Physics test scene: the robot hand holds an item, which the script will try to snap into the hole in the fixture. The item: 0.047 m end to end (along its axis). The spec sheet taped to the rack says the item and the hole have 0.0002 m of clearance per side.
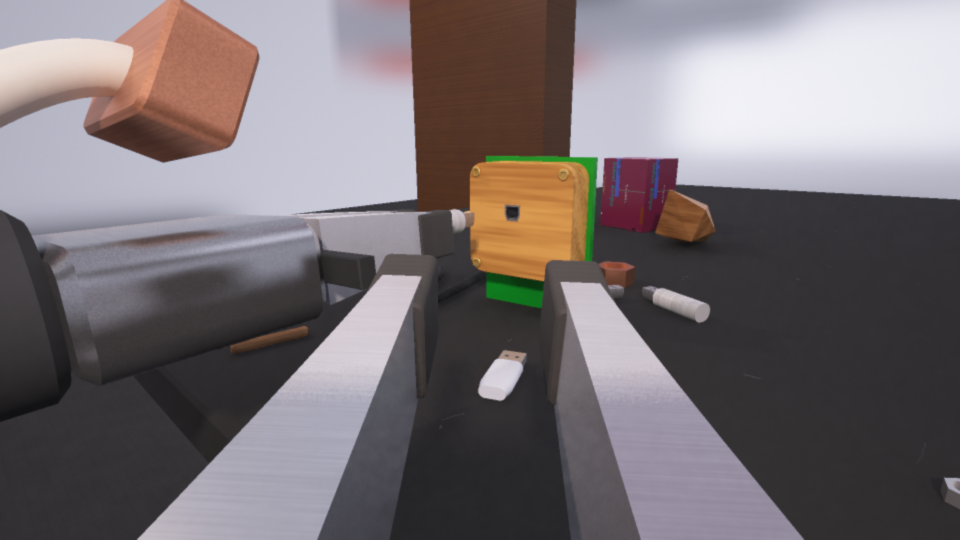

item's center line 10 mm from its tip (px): (458, 220)
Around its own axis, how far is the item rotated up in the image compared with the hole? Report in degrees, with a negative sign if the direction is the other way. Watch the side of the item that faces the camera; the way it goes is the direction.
+4
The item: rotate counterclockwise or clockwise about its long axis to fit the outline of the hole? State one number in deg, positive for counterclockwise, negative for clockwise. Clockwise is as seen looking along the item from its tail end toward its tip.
-4
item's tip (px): (468, 219)
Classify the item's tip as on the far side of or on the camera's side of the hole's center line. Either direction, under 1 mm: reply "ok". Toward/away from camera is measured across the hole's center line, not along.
far side
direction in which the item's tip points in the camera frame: [0.52, -0.17, 0.84]
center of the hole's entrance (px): (512, 213)
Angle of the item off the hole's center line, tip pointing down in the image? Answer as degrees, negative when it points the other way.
+2
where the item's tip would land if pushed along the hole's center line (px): (506, 209)
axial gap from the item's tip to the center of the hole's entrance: 41.2 mm
